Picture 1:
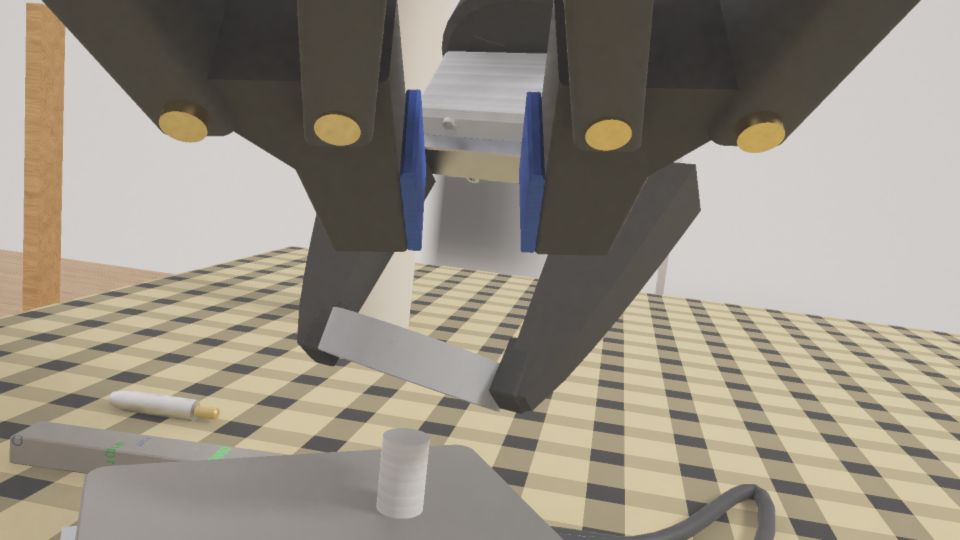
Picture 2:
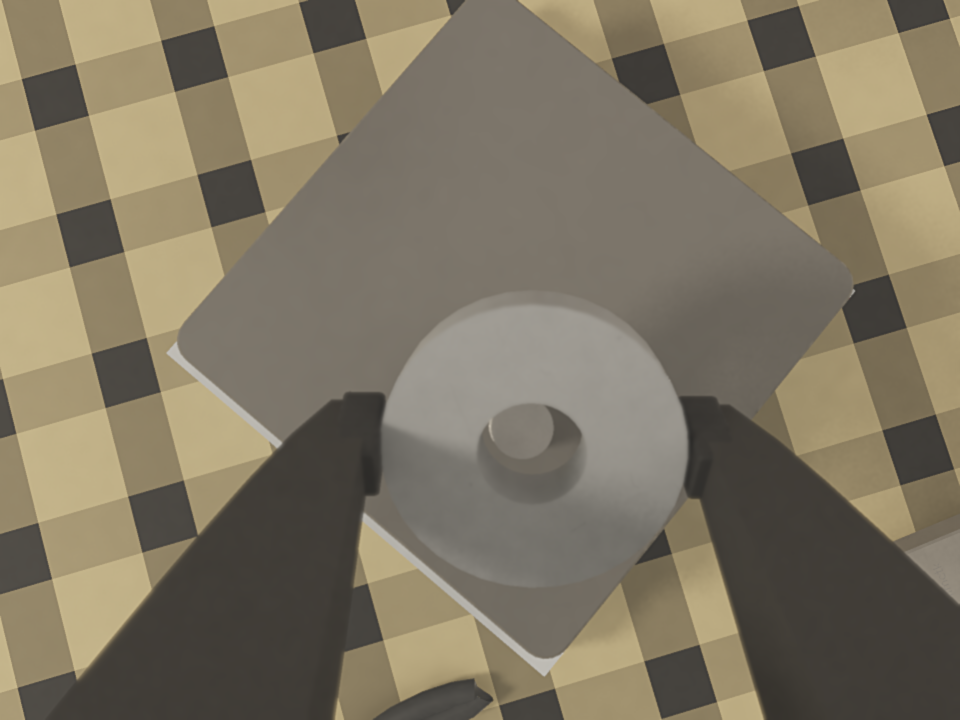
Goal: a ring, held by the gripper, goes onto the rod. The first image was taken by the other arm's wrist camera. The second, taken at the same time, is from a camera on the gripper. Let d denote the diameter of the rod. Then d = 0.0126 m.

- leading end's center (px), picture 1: [408, 380]
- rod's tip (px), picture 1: [406, 436]
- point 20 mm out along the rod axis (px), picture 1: [413, 364]
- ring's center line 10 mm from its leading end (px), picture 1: [421, 344]
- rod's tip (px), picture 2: [522, 427]
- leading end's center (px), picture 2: [531, 428]
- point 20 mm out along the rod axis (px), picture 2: [529, 429]
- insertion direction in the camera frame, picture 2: [-0.01, 0.07, 1.00]
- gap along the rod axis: 16 mm
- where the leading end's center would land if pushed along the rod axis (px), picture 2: [525, 426]
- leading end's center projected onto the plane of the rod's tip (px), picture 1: [403, 436]

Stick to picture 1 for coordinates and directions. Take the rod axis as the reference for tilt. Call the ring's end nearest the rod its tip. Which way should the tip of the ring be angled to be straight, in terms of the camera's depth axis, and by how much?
Away from the camera, 16°

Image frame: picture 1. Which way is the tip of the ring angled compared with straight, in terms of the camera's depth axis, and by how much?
Toward the camera, 16°

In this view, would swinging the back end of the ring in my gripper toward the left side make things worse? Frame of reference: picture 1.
No

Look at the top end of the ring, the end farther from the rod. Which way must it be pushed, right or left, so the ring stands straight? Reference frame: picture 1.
Left

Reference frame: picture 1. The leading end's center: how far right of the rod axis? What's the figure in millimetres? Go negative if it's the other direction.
-1

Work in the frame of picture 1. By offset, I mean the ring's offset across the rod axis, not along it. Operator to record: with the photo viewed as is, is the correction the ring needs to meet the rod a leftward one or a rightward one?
Rightward
